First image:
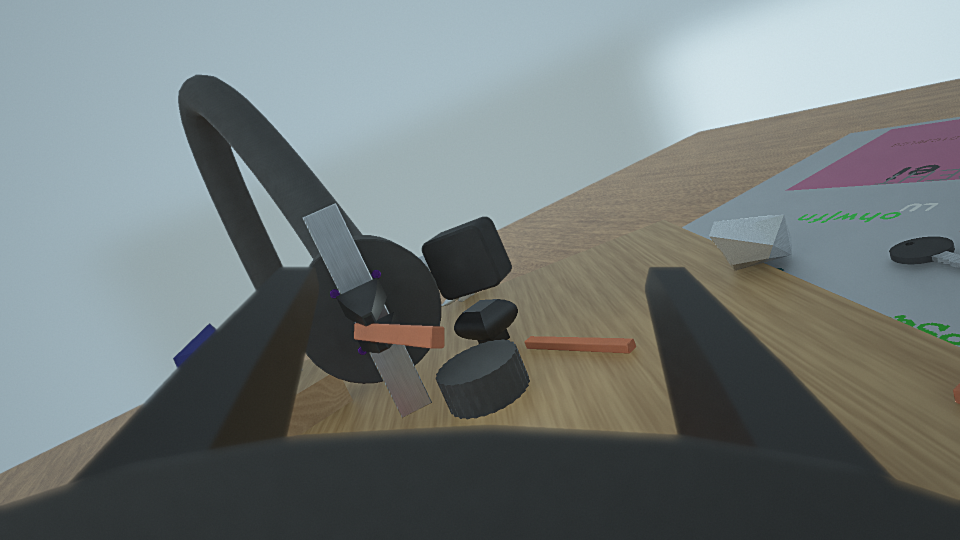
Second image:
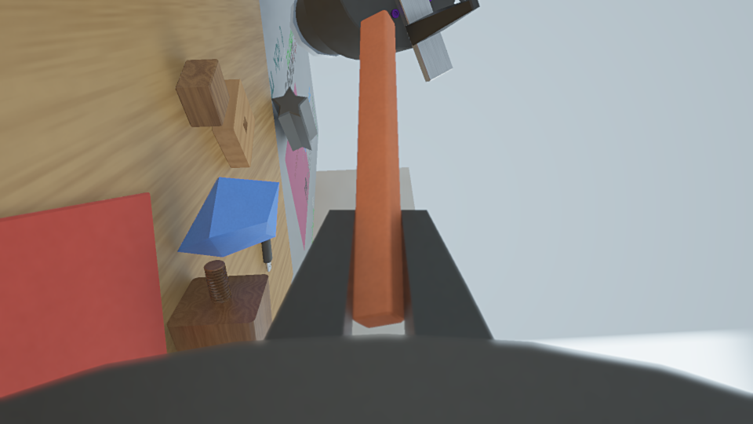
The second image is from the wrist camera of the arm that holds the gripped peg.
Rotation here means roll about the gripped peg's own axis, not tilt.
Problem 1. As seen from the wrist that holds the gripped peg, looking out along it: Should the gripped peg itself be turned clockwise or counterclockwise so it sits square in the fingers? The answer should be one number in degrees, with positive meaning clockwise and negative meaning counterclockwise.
+29

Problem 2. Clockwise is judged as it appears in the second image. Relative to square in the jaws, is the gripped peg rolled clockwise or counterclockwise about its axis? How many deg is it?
29° counterclockwise

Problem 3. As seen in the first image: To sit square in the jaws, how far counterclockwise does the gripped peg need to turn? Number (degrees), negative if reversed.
+29

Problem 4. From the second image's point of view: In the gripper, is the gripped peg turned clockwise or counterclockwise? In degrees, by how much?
29° counterclockwise
